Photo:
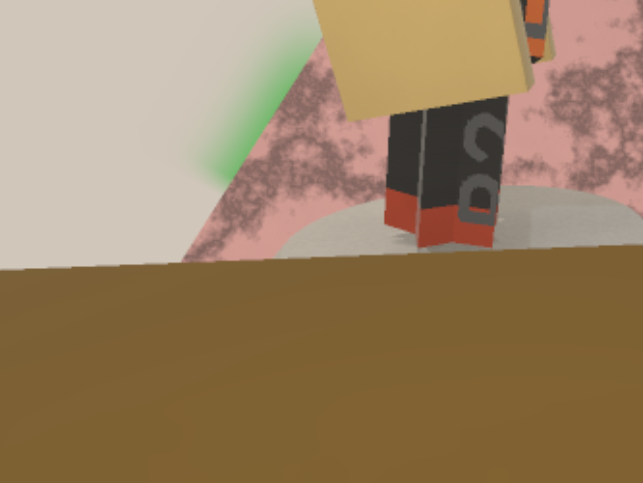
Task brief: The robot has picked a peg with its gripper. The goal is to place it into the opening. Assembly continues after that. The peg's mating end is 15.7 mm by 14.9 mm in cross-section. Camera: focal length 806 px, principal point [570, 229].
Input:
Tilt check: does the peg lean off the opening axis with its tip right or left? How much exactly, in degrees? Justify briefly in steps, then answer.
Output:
Tip at [445, 230]
10 mm back along its center line: [450, 159]
If it were straight, that would be at [438, 158]
The difference has a component of 12.0 px right
At about 7.67 px/mm, that's 12.0 / 7.67 = 1.6 mm
Its tail end leans asin(1.6 / 10) = 9° that way, so its tip points left
So: 9° left

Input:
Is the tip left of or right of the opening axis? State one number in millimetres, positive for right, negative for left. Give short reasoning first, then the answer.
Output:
Tip at [445, 230], opening at [449, 231]
Gap along the axis ≈ 1.3 mm
Pushed straight in, it lands at [446, 239]
Its miss has a component of 3.9 px left
Scale that way ≈ 7.32 px/mm
Offset = 3.9 / 7.32 = 0.5 mm
So: -0.5

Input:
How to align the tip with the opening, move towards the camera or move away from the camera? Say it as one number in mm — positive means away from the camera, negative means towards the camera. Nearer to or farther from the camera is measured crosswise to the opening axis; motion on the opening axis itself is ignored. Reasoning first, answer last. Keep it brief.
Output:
Tip at [445, 230], opening at [449, 231]
Gap along the axis ≈ 1.3 mm
Pushed straight in, it lands at [446, 239]
Its miss has a component of 7.5 px towards the camera
Scale that way ≈ 2.21 px/mm
Offset = 7.5 / 2.21 = 3.4 mm
So: 3.4

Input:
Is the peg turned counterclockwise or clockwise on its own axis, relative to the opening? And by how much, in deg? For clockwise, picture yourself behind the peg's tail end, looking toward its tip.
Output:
1° counterclockwise

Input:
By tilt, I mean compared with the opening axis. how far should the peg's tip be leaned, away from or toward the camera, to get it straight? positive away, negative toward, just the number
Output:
-2°

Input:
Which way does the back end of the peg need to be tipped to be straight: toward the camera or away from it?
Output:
The back end needs to be tipped away from the camera.
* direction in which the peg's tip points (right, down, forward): [-0.12, 0.94, 0.31]
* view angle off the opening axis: 73°
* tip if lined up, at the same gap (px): [448, 223]
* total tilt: 9°
